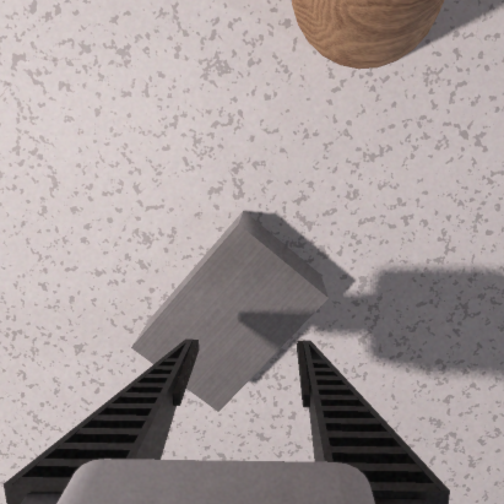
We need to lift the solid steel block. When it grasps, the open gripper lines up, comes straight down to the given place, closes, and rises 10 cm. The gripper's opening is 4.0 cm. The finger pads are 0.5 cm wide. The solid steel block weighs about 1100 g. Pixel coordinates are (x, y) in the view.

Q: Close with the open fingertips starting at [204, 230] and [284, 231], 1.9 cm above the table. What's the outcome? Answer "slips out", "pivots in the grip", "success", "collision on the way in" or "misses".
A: slips out
